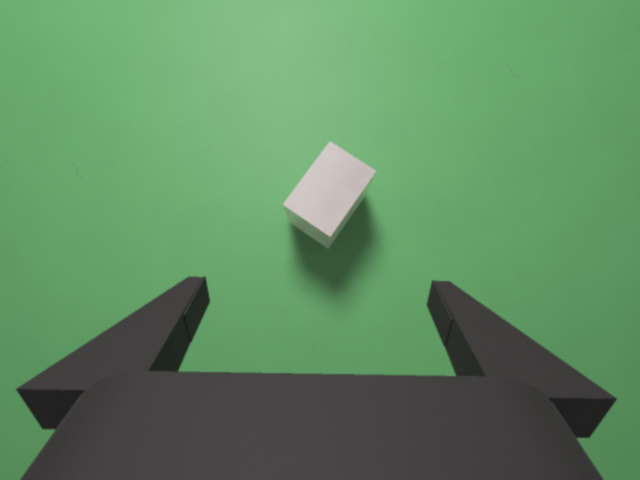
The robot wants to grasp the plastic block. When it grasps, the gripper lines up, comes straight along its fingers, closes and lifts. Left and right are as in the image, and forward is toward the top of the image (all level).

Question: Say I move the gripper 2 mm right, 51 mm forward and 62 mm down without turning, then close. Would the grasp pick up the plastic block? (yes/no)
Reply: no
